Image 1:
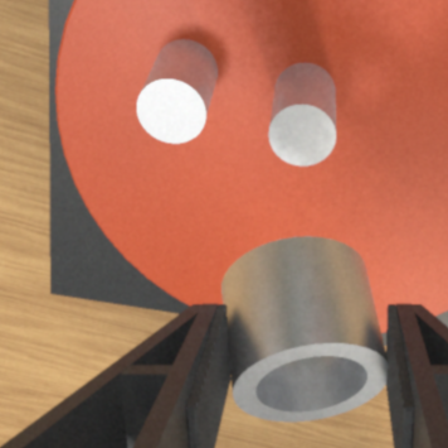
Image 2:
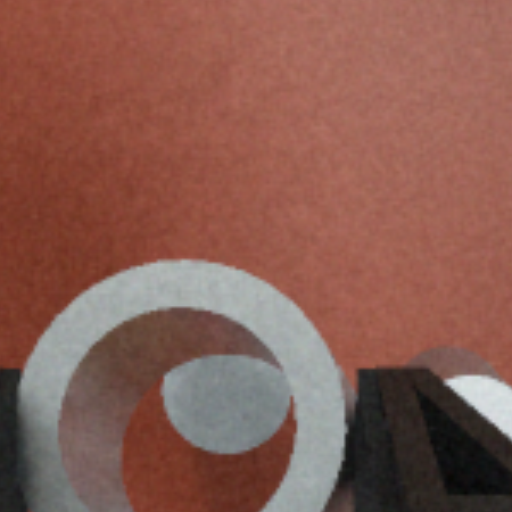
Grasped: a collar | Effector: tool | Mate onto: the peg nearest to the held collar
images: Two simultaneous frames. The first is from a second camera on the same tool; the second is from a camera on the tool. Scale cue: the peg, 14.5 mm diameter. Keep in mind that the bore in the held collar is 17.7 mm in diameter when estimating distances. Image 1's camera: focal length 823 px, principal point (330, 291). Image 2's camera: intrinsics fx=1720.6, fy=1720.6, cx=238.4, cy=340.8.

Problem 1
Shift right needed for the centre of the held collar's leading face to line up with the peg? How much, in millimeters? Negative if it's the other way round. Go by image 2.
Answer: 0.0
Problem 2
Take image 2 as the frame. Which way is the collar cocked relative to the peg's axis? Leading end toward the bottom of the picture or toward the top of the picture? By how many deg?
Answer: 18° down
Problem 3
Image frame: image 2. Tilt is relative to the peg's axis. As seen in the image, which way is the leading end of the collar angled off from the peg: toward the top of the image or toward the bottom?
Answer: bottom
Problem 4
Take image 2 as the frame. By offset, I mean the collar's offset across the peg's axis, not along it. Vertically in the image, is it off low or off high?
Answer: High
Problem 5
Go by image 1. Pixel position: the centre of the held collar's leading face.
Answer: (294, 281)
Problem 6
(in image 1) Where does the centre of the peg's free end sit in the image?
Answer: (302, 135)
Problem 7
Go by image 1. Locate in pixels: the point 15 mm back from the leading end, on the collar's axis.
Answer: (307, 357)
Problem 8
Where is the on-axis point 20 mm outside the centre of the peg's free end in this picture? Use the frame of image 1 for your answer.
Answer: (299, 182)
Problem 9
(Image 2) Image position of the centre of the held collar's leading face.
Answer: (223, 457)
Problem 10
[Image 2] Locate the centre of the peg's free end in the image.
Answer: (226, 390)
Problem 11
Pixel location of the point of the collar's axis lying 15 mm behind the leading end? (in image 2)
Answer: (189, 435)
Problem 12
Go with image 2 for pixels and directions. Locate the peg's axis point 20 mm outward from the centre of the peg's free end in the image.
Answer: (225, 424)
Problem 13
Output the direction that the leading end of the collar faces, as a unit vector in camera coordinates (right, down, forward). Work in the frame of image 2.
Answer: [0.16, 0.18, 0.97]
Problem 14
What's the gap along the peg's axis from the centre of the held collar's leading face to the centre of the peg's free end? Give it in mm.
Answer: 49.2 mm
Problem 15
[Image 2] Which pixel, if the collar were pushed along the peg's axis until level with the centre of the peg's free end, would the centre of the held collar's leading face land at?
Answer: (227, 366)
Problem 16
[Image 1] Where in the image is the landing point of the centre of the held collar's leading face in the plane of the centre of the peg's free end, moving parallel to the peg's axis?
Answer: (302, 147)
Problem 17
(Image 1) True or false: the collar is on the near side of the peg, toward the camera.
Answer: False
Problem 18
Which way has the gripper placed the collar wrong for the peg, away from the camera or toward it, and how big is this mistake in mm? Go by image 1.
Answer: Away from the camera, 2.7 mm.
